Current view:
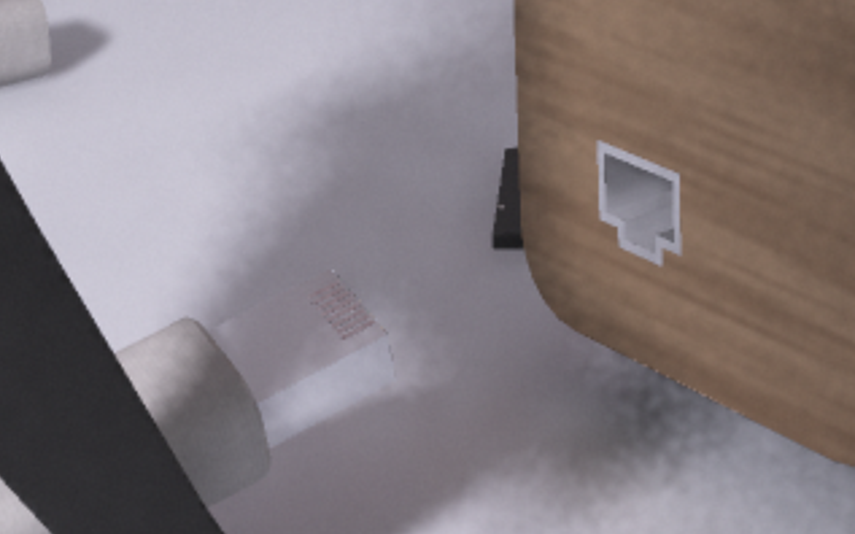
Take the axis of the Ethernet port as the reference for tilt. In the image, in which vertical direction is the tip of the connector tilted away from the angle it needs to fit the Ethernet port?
Up
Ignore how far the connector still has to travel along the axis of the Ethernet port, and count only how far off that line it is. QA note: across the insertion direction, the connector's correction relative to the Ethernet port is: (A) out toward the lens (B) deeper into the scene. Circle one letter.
A
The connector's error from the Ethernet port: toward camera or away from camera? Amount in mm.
Away from camera, 2.7 mm.
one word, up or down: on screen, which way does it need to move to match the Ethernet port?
up
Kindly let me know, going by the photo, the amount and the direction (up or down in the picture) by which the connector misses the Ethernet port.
Down, 3.6 mm
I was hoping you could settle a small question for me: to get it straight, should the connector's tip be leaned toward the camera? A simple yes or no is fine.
No
